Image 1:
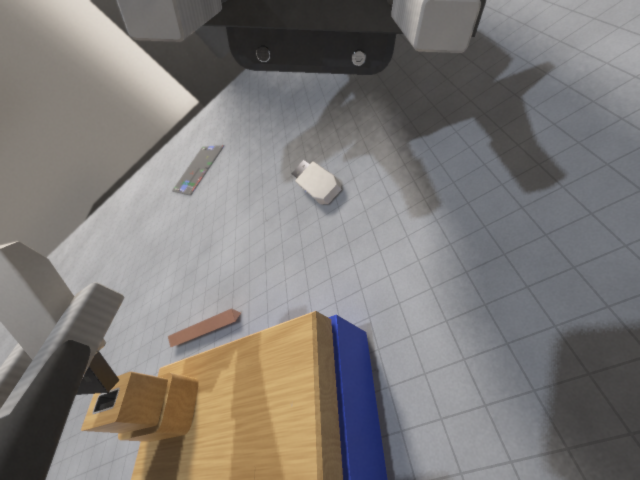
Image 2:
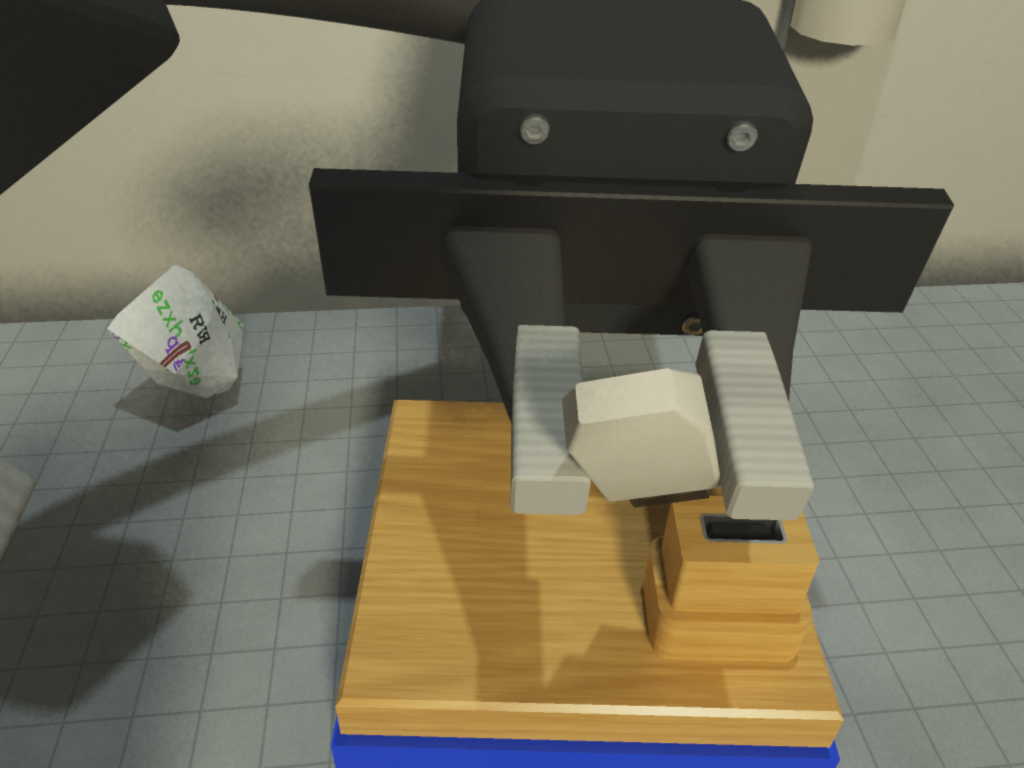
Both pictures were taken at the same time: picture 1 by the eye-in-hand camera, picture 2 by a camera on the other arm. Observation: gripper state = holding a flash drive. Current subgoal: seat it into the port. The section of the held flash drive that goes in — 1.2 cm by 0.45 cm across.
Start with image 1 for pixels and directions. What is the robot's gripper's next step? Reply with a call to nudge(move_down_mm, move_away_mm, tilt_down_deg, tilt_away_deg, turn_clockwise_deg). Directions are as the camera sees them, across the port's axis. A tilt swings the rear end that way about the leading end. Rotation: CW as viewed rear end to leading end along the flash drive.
nudge(3.1, 13.1, 33, 12, 1)
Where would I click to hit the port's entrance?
(105, 401)
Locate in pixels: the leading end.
(98, 387)
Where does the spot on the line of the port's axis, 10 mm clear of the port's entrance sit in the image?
(71, 396)
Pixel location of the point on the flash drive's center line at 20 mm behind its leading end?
(56, 333)
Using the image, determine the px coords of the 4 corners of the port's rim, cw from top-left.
(99, 396), (119, 389), (113, 406), (93, 412)
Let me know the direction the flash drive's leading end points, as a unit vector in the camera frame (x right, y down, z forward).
[0.26, 0.89, 0.38]
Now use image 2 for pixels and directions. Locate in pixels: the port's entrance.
(742, 528)
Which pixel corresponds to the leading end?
(669, 489)
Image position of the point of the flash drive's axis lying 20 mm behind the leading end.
(653, 456)
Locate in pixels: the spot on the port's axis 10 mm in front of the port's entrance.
(755, 485)
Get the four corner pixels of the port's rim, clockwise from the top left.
(702, 515), (777, 517), (784, 541), (707, 539)
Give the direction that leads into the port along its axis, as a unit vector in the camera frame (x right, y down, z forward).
[-0.02, 0.78, 0.63]
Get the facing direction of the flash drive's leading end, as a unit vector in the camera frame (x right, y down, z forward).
[0.28, 0.34, 0.90]
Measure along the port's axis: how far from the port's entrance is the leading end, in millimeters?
9 mm
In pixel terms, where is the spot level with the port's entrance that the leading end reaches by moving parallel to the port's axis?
(661, 527)
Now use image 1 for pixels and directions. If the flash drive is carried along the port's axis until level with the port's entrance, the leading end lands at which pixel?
(129, 392)
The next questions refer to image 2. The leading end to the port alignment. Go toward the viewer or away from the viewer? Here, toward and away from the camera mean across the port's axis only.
away
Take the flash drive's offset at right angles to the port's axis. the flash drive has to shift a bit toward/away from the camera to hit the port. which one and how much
away, 5 mm
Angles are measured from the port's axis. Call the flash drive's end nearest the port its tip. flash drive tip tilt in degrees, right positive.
7
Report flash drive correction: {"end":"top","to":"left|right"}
{"end":"top","to":"right"}
